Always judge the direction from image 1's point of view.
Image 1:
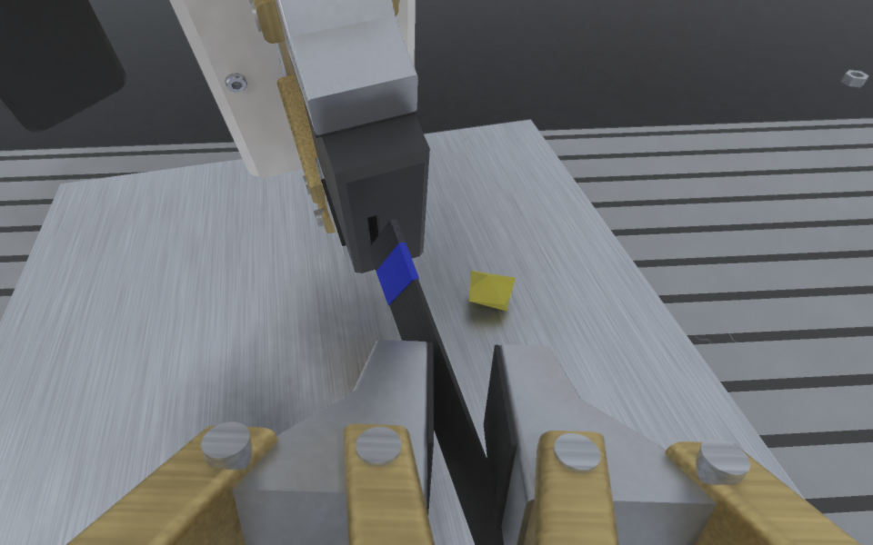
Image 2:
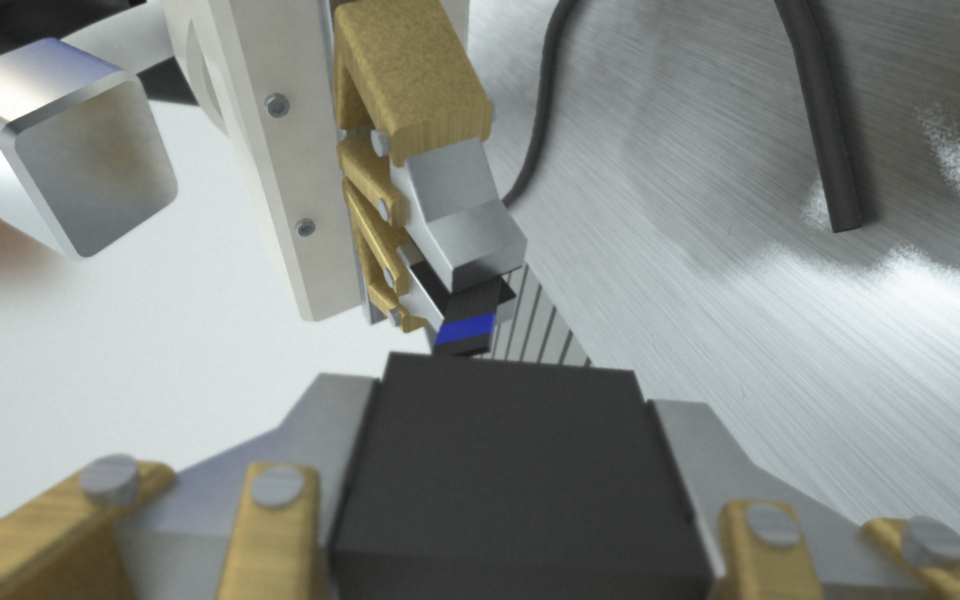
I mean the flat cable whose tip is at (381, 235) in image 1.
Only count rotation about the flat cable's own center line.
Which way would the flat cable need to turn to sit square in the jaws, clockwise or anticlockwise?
anticlockwise

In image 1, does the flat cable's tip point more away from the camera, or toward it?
away

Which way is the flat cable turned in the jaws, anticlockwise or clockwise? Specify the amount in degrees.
clockwise, 26°
